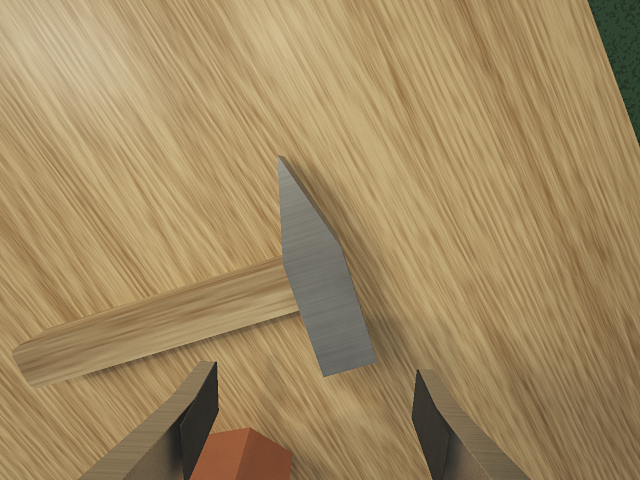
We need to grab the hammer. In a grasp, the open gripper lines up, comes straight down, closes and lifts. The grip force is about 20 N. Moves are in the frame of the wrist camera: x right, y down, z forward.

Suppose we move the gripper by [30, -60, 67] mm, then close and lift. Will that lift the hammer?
No

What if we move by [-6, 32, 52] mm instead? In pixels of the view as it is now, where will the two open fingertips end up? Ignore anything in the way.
[235, 402] and [375, 407]

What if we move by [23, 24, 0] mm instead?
[276, 449] and [472, 457]
